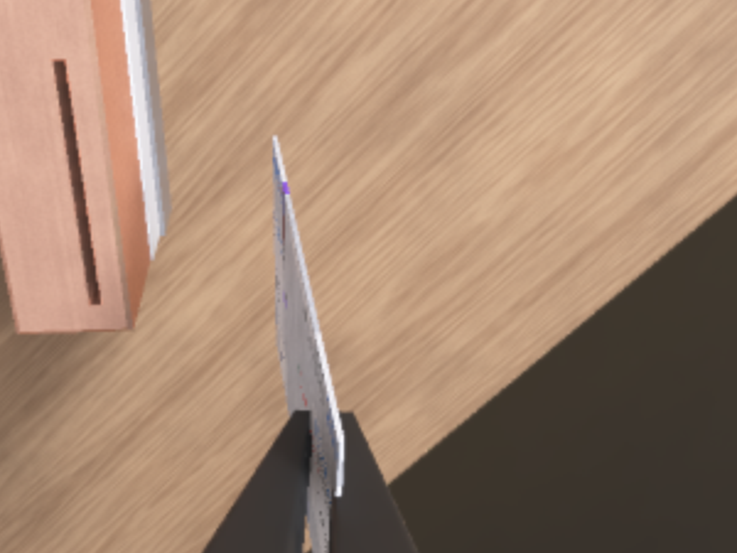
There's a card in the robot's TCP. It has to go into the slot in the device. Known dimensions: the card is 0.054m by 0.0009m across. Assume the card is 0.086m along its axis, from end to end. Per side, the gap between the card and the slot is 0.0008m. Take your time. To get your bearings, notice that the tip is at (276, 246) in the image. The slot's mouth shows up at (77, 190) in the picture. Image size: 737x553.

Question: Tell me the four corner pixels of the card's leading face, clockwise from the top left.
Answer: (272, 142), (276, 142), (279, 335), (275, 335)
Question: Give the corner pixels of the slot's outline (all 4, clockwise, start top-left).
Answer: (52, 60), (64, 60), (100, 305), (89, 305)
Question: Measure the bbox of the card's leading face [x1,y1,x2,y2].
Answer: [272, 142, 279, 335]
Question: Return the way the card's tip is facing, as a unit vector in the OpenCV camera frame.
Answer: [-0.19, -0.70, 0.69]
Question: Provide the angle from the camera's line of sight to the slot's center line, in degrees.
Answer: 21.8°
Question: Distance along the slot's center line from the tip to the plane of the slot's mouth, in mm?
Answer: 11.5 mm
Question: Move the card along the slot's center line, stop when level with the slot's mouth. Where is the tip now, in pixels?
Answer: (275, 227)
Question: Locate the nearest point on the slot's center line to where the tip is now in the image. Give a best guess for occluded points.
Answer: (69, 209)
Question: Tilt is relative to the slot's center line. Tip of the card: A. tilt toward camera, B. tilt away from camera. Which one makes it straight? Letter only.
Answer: B
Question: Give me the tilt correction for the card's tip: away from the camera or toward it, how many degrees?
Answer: Away from the camera, 11.3°
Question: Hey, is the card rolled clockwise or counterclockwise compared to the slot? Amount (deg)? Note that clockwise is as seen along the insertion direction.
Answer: Clockwise, 0.9°
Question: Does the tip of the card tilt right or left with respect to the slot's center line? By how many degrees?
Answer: Left, 9.0°
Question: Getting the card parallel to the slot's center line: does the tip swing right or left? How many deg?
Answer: Right, 9.0°
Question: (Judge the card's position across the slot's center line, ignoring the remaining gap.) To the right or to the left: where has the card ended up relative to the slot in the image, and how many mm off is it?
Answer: To the right, 44.1 mm
